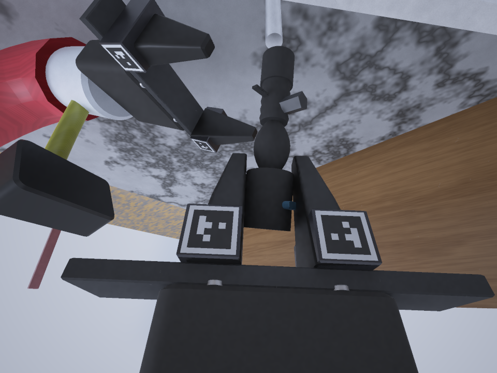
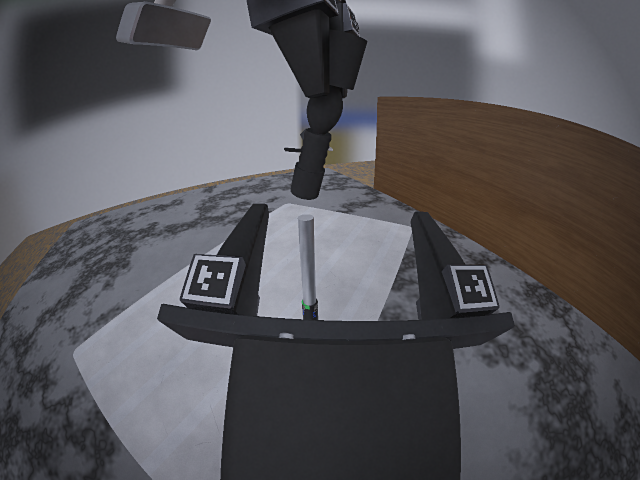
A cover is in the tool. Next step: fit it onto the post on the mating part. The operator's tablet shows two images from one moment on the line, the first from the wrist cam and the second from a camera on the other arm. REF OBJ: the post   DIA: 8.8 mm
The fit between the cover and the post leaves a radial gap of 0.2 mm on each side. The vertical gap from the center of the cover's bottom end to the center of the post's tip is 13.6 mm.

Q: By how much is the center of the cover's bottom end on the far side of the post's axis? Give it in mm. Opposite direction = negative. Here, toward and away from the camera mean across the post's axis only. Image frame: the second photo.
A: 2

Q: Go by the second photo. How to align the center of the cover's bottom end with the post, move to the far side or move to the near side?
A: near side

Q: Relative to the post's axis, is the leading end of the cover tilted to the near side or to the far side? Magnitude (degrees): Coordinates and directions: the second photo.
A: far side, 10°

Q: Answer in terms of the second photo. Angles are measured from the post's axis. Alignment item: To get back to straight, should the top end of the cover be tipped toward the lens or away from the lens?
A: The top end should be tipped 10° away from the lens.

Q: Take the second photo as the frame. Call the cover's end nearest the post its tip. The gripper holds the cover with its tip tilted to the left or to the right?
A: The tip is tilted to the left.

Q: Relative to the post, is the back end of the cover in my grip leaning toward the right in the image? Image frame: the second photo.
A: Yes
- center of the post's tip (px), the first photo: (274, 41)
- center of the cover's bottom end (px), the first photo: (278, 57)
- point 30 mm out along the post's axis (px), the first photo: (275, 83)
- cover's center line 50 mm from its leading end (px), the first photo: (271, 157)
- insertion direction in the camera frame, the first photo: [0.03, -0.90, 0.44]
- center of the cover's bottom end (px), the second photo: (304, 192)
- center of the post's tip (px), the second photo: (305, 217)
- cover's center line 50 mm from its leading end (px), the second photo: (327, 99)
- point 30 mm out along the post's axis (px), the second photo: (303, 163)
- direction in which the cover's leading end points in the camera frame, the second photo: [-0.23, 0.76, 0.60]
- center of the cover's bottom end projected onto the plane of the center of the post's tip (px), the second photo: (305, 215)
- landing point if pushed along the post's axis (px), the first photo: (277, 39)

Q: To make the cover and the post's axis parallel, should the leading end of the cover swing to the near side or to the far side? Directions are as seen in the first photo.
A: far side

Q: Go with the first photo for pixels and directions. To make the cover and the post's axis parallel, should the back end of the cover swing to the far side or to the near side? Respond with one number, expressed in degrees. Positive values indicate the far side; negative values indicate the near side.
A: -16
